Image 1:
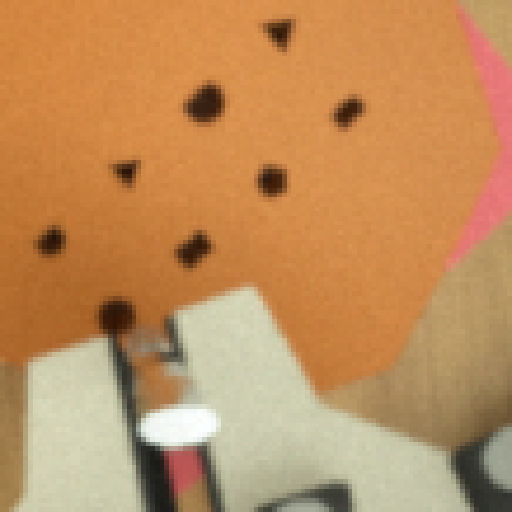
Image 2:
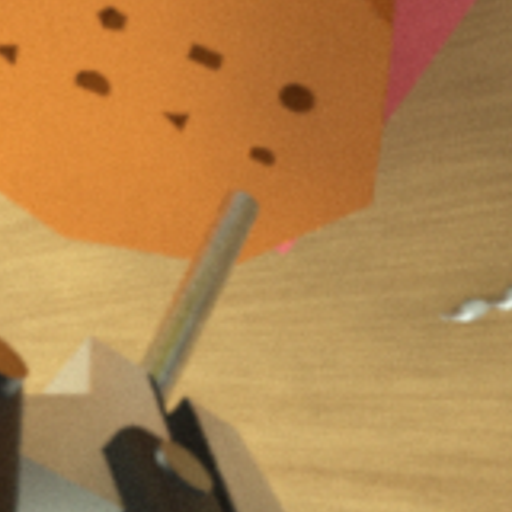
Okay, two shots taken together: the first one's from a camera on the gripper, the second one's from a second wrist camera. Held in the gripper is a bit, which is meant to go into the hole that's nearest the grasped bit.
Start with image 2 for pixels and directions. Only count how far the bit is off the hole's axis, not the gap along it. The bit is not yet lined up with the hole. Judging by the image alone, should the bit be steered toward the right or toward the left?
Toward the right
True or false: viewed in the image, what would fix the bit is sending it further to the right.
True
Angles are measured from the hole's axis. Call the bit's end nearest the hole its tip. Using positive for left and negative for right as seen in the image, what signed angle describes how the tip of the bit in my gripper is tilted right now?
-7.2°
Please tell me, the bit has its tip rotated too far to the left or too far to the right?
Too far to the right.
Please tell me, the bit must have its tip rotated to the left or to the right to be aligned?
To the left.
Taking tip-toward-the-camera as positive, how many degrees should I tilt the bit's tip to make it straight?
-4.3 degrees
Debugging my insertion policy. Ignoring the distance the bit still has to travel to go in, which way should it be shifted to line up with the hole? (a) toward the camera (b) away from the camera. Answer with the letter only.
b
